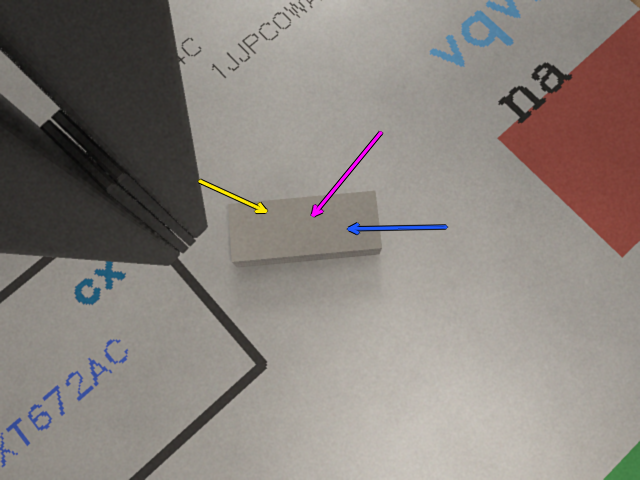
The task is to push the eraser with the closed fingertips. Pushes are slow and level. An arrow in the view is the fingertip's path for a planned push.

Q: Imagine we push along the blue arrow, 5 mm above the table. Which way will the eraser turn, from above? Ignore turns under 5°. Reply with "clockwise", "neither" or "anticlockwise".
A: neither
